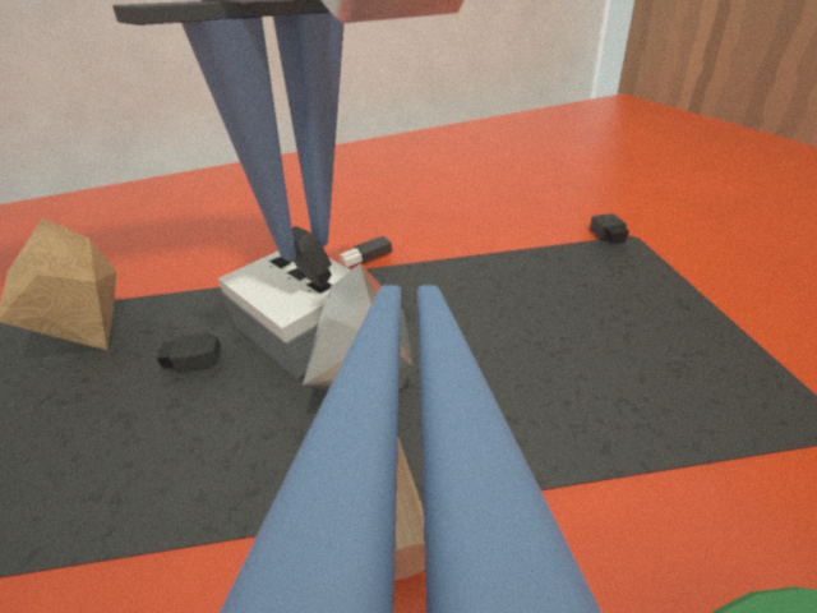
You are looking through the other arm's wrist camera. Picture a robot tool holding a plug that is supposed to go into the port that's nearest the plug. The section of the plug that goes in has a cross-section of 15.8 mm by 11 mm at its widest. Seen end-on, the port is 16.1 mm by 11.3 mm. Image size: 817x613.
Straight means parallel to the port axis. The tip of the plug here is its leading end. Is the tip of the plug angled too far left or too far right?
Too far right
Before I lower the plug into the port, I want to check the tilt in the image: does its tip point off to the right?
Yes
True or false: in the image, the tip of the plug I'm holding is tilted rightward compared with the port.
True
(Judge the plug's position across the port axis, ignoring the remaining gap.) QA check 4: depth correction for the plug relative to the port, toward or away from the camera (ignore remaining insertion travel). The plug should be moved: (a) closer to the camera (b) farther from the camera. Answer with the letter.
b
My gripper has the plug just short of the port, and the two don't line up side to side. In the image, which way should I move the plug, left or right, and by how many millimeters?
Left, 2 mm
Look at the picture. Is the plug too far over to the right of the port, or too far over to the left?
right
